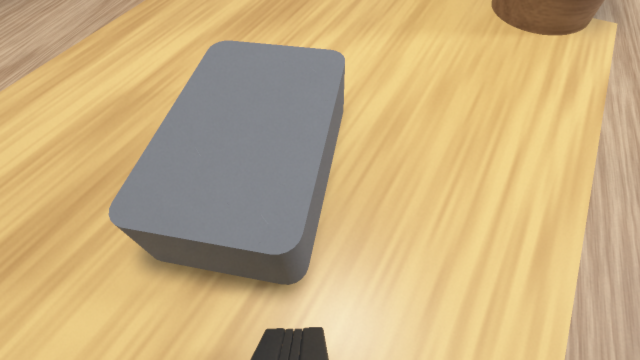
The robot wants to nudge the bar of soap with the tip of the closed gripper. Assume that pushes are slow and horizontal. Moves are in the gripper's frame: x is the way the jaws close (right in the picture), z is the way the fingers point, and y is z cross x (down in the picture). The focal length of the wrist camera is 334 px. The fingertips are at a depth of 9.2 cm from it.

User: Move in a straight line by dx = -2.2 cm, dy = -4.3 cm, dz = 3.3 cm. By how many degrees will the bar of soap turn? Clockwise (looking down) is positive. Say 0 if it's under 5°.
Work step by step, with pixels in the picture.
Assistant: The push goes from (294, 346) to (237, 185).
In the picture, it goes mostly up.
The center of mass is at (252, 146). Projected to the push's height, it's at (254, 152).
The push's line passes left of the center of mass.
Pushing up, left of the center of mass, turns it clockwise.
Answer: 6
